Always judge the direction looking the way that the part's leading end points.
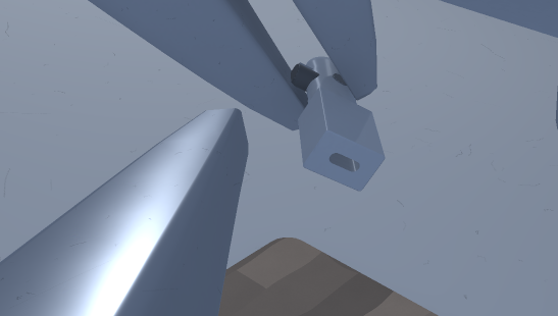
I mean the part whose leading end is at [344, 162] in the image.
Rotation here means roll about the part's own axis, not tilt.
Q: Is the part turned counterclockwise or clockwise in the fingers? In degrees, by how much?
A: clockwise, 30 deg
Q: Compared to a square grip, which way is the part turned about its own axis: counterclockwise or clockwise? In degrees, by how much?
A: clockwise, 30 deg
